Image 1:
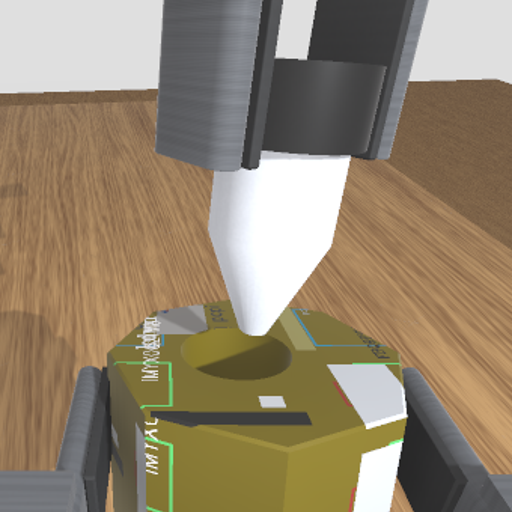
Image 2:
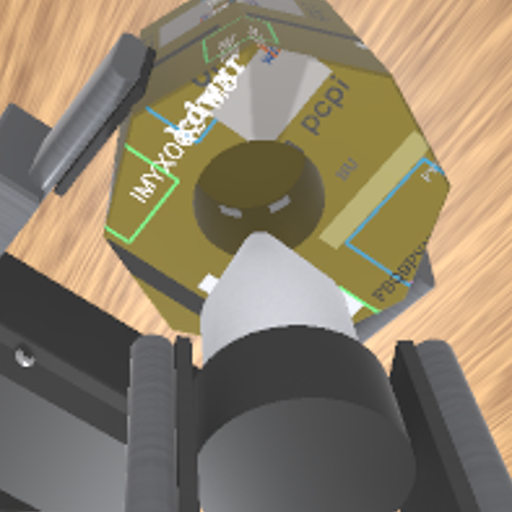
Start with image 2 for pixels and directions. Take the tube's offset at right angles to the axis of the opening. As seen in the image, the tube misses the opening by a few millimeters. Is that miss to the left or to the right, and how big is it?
To the left, 1.7 mm
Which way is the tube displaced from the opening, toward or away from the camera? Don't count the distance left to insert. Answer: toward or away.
away
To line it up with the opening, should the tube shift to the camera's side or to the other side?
the camera's side
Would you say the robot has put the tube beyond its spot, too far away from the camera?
Yes
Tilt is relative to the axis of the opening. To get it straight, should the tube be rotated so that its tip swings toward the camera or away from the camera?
Away from the camera
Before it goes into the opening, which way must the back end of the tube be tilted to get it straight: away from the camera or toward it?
The back end must be tilted 6° toward the camera.
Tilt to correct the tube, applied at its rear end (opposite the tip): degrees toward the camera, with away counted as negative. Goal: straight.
6°
